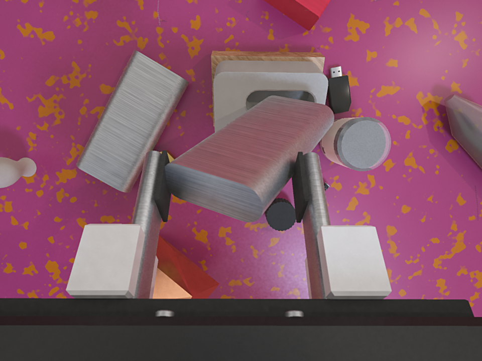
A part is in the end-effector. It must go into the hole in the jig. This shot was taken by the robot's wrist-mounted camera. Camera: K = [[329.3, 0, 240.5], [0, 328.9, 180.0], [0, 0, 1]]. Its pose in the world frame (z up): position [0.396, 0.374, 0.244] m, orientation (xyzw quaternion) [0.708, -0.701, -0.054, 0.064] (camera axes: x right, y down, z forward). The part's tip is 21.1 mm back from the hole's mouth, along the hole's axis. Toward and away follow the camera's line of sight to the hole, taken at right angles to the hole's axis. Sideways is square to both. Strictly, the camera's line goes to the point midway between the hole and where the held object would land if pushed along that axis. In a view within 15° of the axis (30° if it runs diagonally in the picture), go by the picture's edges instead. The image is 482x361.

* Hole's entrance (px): (280, 104)
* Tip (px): (296, 113)
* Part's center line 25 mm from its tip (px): (279, 128)
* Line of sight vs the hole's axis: 21°
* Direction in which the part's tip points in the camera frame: [0.47, -0.47, 0.75]
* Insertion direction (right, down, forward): [-0.01, -0.55, 0.84]
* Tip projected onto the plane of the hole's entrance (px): (291, 100)
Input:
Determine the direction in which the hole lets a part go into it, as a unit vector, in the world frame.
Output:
[0.40, 0.00, -0.92]
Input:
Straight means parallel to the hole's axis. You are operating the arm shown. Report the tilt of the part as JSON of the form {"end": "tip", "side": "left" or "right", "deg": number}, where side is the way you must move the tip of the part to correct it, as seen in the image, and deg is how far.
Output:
{"end": "tip", "side": "left", "deg": 26}
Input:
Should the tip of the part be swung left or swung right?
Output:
It should be swung left.
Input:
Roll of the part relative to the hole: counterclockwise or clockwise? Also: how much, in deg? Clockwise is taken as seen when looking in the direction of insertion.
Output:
0°
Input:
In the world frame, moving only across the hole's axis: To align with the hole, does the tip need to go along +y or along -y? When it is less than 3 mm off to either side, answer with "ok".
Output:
+y
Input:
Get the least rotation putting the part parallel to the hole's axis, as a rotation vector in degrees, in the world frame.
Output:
[26, -1, 11]
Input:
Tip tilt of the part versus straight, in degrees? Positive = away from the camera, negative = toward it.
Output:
+13°
